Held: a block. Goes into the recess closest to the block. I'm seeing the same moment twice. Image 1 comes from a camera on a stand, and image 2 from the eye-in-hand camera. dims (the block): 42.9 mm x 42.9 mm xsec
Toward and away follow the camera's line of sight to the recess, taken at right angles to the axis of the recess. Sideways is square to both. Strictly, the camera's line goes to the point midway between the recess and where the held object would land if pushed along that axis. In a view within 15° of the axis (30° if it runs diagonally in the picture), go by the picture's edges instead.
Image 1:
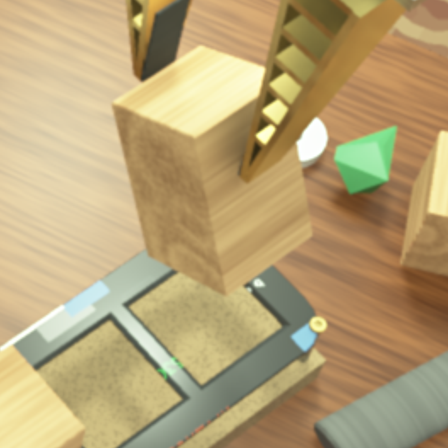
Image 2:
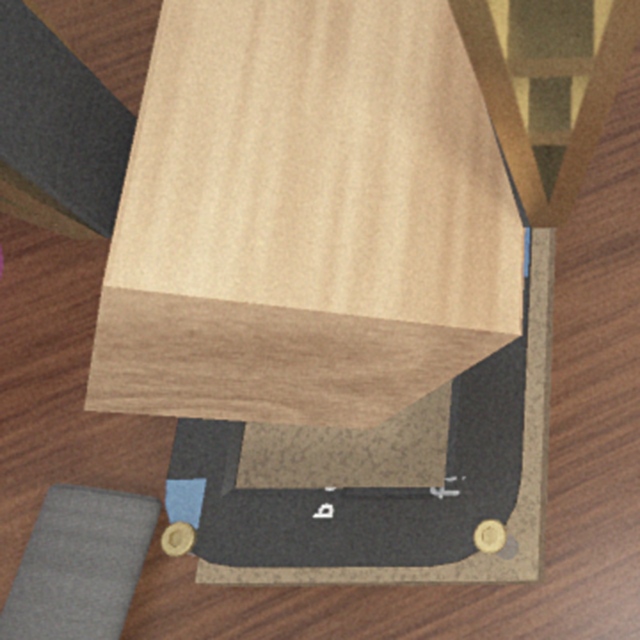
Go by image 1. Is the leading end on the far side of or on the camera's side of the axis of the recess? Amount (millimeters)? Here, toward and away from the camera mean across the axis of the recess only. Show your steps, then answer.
Image 1: leading end at (229, 247), recess at (206, 314)
Image 2: leading end at (254, 292), recess at (350, 381)
Let g be the gap along the axis, d the offset away from image 1's camera, and s the offset to the right in image 1
s ≈ 0.0 mm
In image 1 it looks 26.3 mm out along the axis: 0.51 g + 0.86 d = 26.3
In image 2 it looks 22.0 mm out along the axis: 0.36 g - 0.88 d + 0.31 s = 22.0
Solving: g = 55.5 mm, d = -2.3 mm
=> Camera's side, 2.3 mm
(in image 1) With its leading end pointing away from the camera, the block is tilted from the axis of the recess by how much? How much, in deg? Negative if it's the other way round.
-17
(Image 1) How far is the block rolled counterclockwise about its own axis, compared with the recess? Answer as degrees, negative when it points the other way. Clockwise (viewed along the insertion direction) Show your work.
Across its leading end, its midline runs from (187, 276) to (269, 218)
Matched to the recess, that would run from (186, 275) to (270, 218)
So it's rolled about 1° counterclockwise
=> +1
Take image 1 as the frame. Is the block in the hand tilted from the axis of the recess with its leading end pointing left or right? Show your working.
Leading end at (229, 247)
50 mm back along its center line: (206, 133)
If it were straight, that would be at (255, 169)
The difference has a component of 59.2 px left
At about 2.92 px/mm, that's 59.2 / 2.92 = 20.3 mm
Its back end leans asin(20.3 / 50) = 24° that way, so its leading end points right
=> Right
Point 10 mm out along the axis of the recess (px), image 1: (210, 302)
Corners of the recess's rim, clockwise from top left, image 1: (128, 305), (210, 248), (283, 324), (201, 384)
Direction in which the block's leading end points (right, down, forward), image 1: [0.27, 0.75, 0.60]
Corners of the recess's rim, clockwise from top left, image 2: (264, 286), (458, 284), (443, 486), (231, 487)
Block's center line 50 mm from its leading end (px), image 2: (318, 185)
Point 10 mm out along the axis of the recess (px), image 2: (336, 370)
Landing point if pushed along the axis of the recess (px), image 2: (345, 373)
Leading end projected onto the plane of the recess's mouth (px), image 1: (204, 319)
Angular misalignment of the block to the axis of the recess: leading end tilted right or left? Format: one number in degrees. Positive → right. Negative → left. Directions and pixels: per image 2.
-29
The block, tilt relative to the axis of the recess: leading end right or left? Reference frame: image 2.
Left
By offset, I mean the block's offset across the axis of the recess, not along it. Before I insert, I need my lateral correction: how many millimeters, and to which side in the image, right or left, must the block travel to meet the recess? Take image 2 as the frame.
1.2 mm, right
